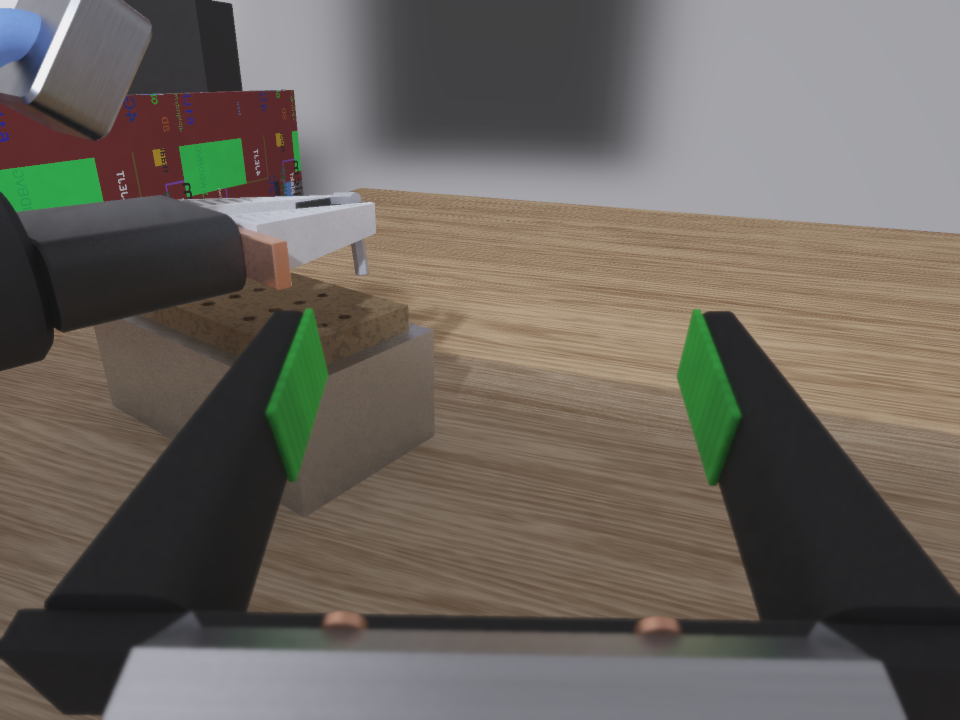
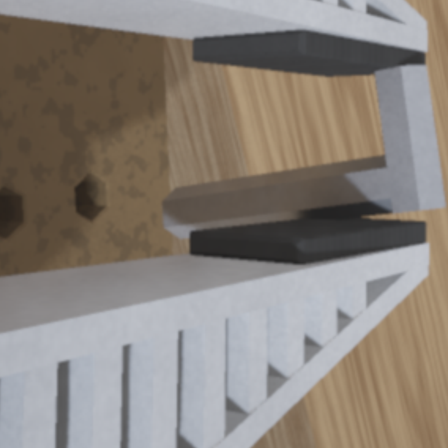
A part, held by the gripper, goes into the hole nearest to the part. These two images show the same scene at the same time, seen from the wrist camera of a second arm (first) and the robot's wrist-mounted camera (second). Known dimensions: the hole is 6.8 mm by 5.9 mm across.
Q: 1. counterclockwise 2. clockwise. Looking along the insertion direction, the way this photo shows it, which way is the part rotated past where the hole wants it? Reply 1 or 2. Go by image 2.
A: 2

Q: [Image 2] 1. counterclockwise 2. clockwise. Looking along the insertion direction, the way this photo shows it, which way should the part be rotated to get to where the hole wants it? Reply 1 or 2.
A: 1

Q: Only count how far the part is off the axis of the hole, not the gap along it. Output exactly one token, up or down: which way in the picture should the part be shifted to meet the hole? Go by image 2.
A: up

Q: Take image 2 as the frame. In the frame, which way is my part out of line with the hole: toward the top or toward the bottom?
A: bottom

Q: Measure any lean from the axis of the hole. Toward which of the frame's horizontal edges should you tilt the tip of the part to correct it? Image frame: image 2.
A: Toward the top edge

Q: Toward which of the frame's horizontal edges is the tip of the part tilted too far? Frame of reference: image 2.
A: Toward the bottom edge

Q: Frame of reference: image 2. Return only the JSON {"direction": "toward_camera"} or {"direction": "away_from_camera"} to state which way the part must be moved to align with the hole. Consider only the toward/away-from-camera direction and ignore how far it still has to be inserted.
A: {"direction": "away_from_camera"}

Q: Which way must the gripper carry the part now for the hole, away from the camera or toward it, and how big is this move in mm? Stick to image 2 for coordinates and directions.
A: Away from the camera, 3 mm.

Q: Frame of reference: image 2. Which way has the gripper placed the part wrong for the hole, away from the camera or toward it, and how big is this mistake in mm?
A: Toward the camera, 3 mm.
